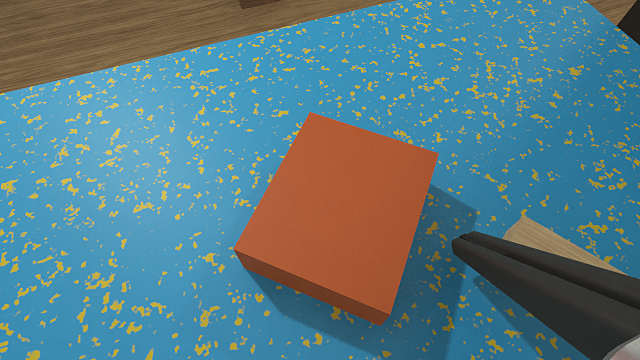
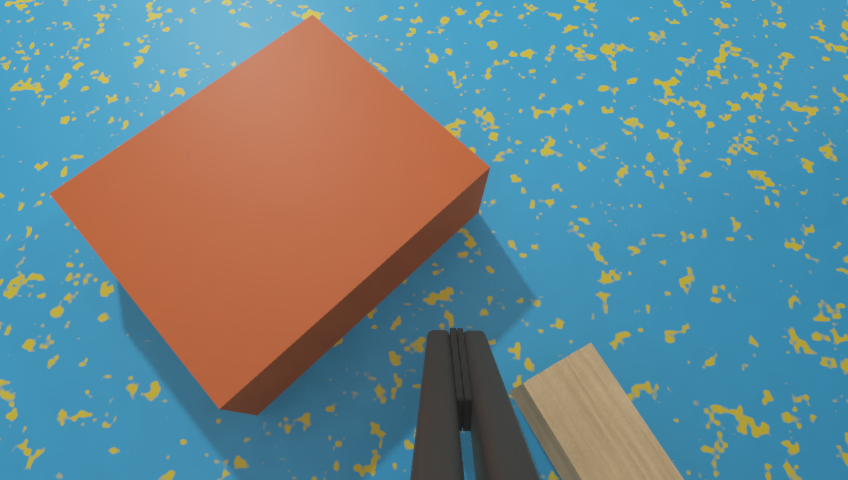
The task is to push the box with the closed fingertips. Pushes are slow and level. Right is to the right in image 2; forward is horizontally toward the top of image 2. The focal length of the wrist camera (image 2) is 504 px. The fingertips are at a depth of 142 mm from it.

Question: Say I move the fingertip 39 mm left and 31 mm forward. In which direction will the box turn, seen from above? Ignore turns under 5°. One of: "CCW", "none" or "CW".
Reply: none

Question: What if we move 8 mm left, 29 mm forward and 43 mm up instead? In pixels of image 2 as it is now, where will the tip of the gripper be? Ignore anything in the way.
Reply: (432, 176)

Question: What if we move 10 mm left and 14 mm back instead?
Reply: (420, 391)

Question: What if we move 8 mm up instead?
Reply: (457, 336)

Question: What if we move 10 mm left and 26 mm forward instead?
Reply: (419, 255)
